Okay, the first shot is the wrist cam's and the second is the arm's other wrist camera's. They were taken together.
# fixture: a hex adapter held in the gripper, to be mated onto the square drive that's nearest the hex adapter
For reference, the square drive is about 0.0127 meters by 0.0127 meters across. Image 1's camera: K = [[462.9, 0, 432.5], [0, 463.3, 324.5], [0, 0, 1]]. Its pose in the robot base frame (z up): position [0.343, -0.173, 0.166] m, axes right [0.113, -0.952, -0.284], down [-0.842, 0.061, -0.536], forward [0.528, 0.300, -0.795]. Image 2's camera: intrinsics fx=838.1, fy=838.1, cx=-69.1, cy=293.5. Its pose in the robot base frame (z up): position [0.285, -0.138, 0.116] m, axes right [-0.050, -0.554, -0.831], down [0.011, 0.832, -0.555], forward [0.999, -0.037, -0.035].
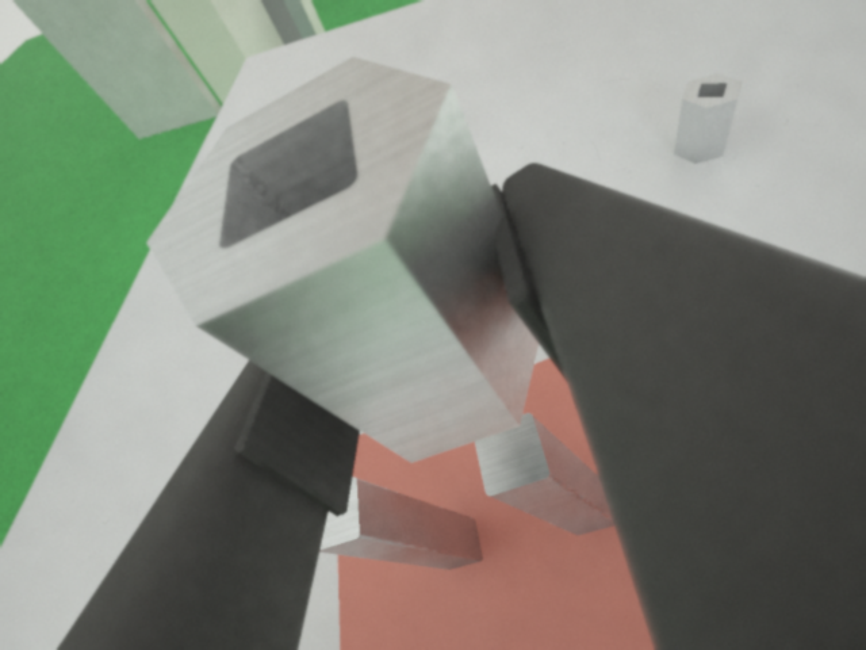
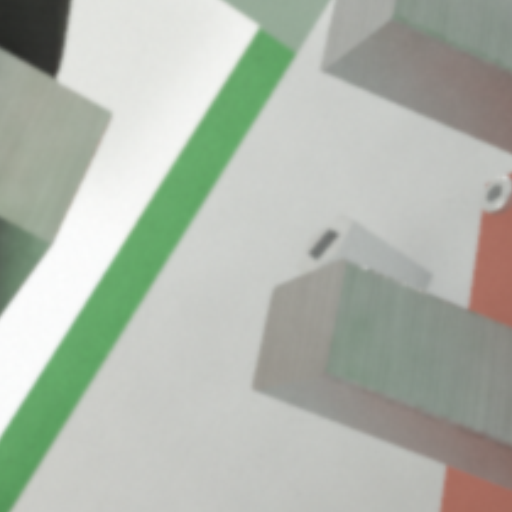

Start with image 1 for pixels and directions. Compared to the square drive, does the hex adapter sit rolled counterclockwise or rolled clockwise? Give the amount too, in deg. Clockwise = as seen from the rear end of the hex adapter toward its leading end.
Counterclockwise, 2°

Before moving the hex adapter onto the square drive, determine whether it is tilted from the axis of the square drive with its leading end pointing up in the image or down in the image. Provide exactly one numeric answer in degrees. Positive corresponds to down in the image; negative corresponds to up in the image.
+1

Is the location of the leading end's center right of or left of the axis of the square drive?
Right

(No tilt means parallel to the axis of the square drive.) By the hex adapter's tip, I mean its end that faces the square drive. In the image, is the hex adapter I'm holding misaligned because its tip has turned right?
No

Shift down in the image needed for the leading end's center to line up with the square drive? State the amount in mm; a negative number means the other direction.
+7

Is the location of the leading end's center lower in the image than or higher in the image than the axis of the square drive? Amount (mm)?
Higher, 7 mm
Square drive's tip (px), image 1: [509, 453]
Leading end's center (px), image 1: [445, 361]
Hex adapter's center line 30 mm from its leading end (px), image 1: [335, 228]
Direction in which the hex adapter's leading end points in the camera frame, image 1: [0.38, 0.50, 0.78]
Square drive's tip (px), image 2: [296, 327]
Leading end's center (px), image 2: [37, 225]
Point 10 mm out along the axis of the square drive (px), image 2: [210, 293]
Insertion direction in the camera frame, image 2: [0.93, 0.35, 0.10]
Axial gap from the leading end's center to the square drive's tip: 28 mm
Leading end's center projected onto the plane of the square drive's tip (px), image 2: [266, 316]
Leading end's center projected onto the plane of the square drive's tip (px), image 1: [513, 418]

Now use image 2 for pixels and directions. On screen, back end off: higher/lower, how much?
Higher, 7°
